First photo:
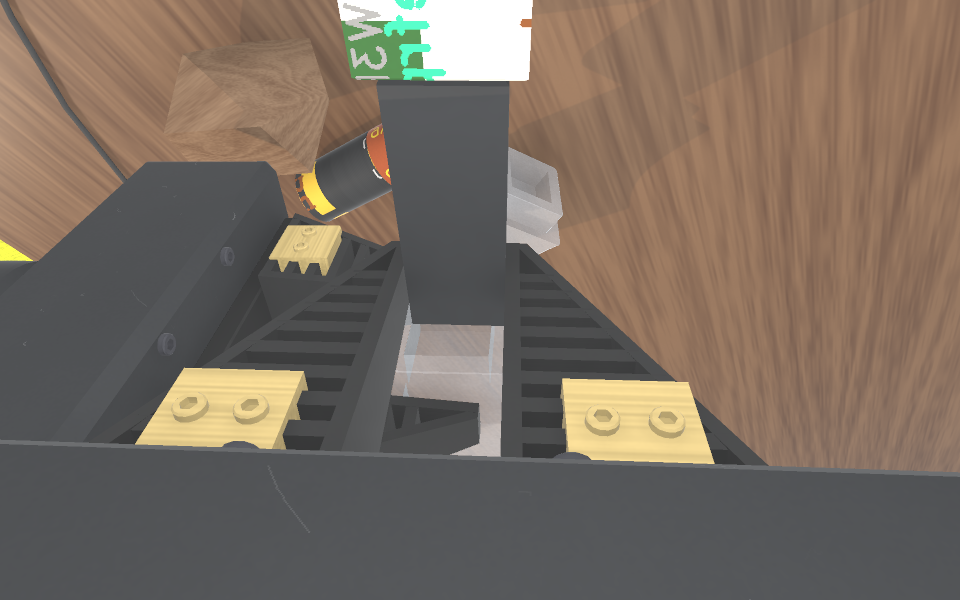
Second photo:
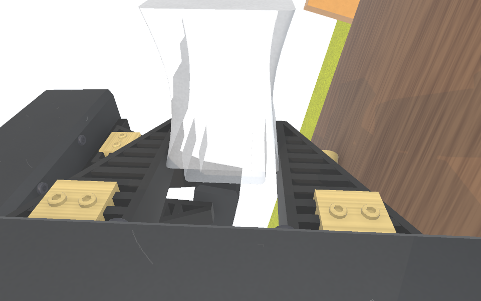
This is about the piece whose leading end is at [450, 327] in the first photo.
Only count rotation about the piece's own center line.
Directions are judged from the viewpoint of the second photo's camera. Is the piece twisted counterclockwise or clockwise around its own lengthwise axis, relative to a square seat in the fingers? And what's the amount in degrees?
0 degrees

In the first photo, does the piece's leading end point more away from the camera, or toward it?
toward

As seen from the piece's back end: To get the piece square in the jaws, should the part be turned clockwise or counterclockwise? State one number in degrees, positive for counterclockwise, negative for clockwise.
0
